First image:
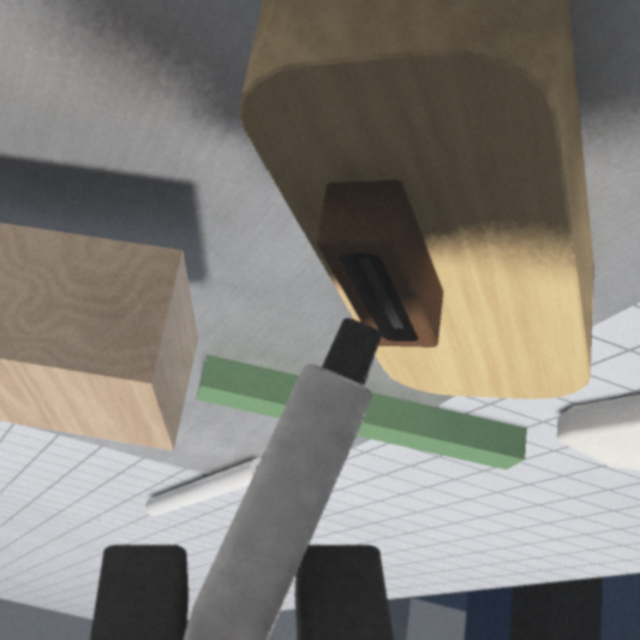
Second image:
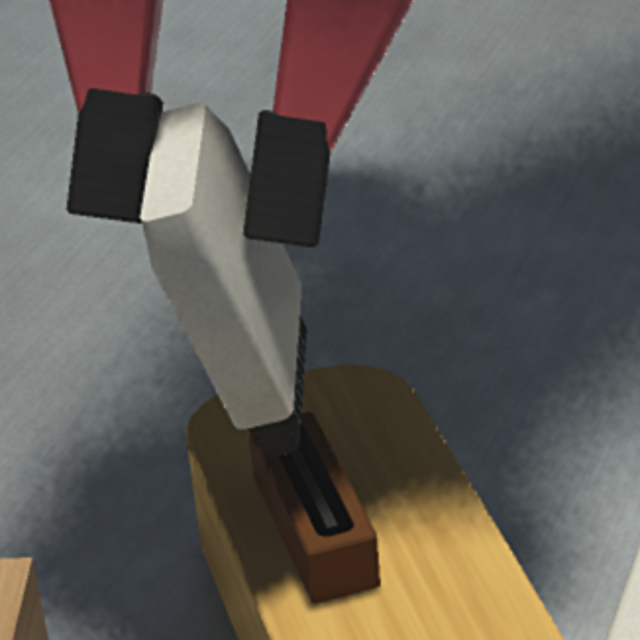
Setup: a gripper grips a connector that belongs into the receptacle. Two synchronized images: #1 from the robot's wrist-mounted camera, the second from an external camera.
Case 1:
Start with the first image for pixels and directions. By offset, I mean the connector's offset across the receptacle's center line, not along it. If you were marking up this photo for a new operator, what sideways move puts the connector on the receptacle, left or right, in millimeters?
Right, 2.4 mm

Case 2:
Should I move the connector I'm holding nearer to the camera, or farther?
I should move it farther.

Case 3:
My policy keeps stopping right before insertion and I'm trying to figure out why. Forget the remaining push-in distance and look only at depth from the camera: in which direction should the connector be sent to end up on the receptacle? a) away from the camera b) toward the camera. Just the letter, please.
a

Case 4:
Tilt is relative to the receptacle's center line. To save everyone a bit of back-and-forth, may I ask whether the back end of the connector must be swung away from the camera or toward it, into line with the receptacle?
Toward

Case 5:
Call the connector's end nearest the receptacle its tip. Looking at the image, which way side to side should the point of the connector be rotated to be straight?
Left

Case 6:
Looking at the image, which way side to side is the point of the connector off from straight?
Right
